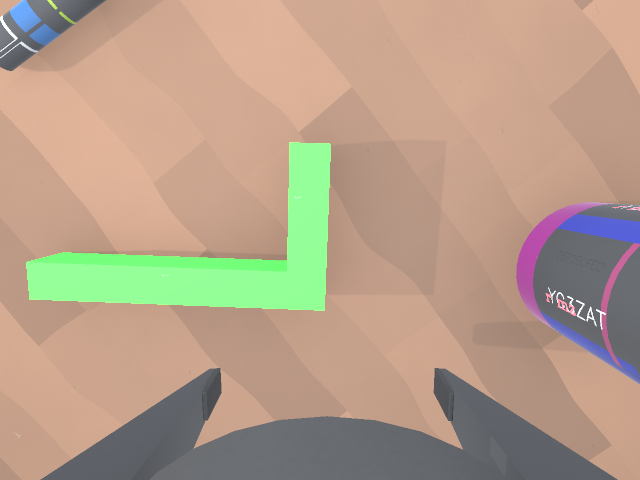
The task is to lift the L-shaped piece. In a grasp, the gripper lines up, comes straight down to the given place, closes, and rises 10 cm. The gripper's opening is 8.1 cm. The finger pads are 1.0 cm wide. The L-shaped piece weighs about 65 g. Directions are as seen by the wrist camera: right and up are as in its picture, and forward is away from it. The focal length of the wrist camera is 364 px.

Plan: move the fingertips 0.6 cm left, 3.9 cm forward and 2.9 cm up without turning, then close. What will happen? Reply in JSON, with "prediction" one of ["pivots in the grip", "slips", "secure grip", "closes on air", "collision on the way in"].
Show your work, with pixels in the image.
Open fingertips: [230, 290] and [396, 289]
Their height above the table: 0.5 cm
Way in: a finger hits the L-shaped piece at [219, 290].
Answer: {"prediction": "collision on the way in"}

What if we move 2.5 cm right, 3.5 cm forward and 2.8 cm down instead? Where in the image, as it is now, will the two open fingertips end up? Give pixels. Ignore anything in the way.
[293, 411] and [464, 412]

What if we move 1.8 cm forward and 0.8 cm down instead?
[232, 382] and [419, 382]

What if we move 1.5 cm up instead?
[221, 339] and [433, 339]

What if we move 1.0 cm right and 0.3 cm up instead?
[246, 371] and [459, 371]

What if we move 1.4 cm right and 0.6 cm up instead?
[258, 365] and [471, 365]

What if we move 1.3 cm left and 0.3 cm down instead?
[188, 388] and [400, 388]

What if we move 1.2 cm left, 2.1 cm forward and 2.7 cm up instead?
[207, 300] and [392, 299]
